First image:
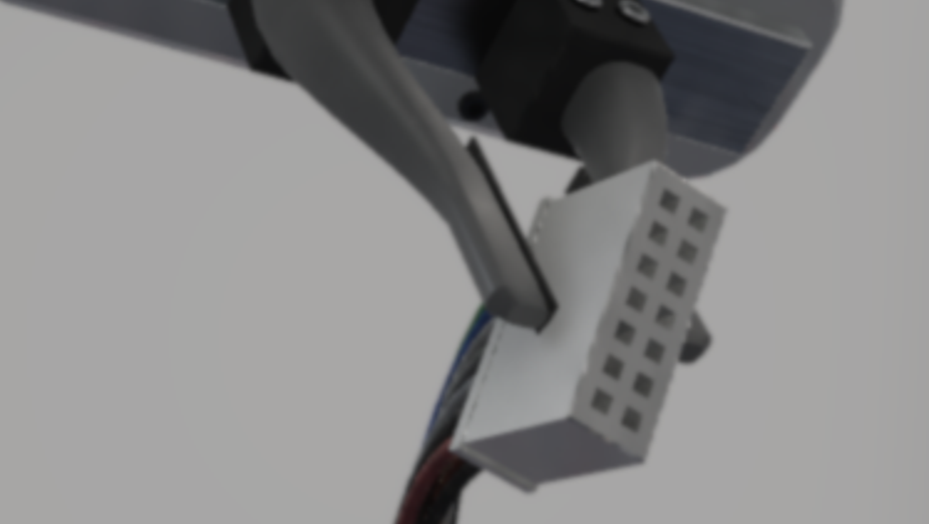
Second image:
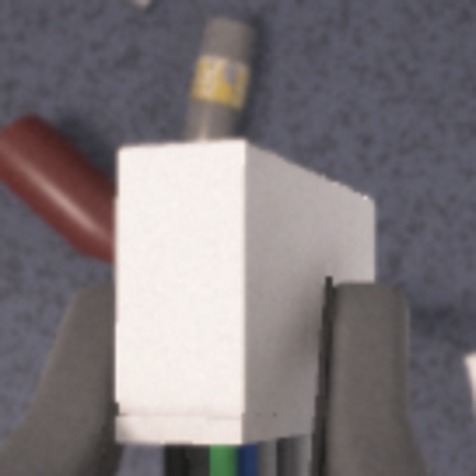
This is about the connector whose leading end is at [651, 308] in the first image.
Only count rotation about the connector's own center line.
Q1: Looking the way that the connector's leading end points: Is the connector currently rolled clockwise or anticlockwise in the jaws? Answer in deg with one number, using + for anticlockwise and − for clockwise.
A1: +17

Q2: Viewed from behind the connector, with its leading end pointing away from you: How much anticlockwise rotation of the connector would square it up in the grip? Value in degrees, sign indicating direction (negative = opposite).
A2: -17
